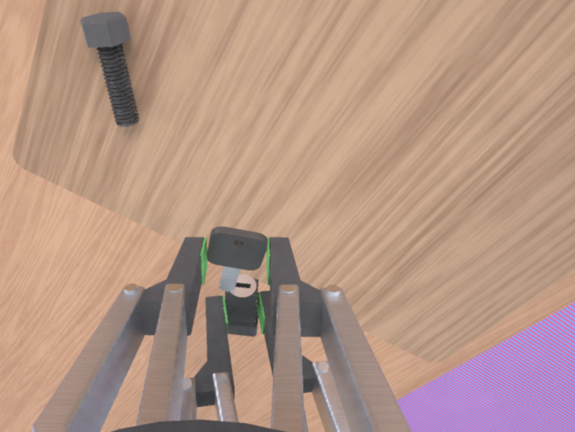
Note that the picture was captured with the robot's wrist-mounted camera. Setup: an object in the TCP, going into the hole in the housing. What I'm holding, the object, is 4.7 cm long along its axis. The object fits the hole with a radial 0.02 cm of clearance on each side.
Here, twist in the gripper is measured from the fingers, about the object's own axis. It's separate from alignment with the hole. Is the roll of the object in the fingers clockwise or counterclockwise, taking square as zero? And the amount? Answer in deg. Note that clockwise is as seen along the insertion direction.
clockwise, 5°

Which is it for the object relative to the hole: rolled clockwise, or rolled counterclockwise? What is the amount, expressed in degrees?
counterclockwise, 1°

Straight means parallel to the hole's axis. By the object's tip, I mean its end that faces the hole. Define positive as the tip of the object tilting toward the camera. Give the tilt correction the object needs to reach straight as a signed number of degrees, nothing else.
8

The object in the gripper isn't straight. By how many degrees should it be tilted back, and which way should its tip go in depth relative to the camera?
8°, tip toward the camera

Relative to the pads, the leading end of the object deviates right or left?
left

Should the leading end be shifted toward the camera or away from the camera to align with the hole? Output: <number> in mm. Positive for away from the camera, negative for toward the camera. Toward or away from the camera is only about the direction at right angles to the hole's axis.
+3

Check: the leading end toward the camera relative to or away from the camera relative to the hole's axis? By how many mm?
toward, 3 mm

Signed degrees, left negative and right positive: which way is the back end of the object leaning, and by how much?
+8°
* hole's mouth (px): (242, 285)
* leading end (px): (225, 289)
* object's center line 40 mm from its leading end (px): (238, 242)
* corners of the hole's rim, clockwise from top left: (234, 282), (250, 284), (250, 288), (233, 286)
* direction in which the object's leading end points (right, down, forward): [-0.16, 0.64, 0.75]
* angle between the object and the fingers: 63°
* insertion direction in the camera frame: [-0.02, 0.74, 0.67]
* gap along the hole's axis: 0 mm
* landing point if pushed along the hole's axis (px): (225, 289)
